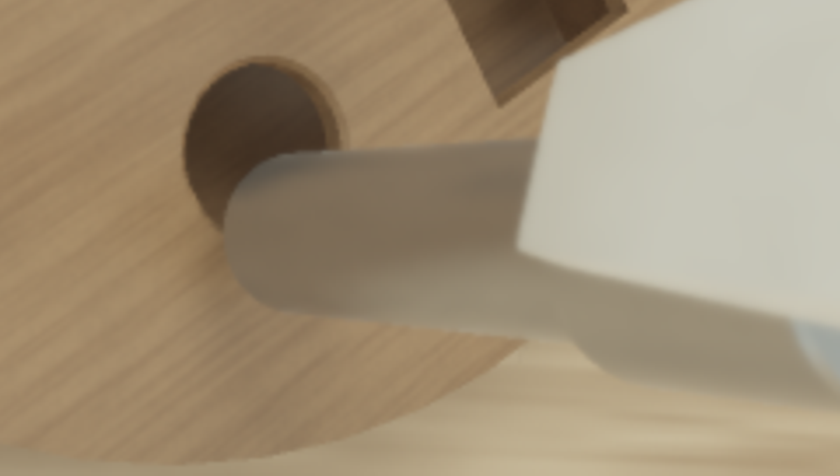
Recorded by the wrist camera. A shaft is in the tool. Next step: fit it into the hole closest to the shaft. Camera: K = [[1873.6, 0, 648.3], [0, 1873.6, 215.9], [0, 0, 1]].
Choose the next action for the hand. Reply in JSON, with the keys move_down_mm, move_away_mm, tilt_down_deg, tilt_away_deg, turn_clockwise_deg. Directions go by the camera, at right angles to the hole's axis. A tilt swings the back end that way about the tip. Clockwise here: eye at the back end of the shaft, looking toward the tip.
{"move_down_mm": -7.7, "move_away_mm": 0.8, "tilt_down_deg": 2, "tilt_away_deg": 8, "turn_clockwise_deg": 0}
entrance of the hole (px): x=268, y=151
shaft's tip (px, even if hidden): x=291, y=233
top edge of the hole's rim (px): x=274, y=62
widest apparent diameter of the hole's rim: 178 px
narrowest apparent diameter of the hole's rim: 156 px
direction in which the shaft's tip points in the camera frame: [-0.57, 0.00, 0.82]
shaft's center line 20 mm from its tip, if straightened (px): x=412, y=243
